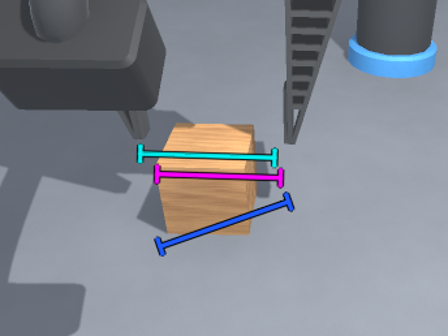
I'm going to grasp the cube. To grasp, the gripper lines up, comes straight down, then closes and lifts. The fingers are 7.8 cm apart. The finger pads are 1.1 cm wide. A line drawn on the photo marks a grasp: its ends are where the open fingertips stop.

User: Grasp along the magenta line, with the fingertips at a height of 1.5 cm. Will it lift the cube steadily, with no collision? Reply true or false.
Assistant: true
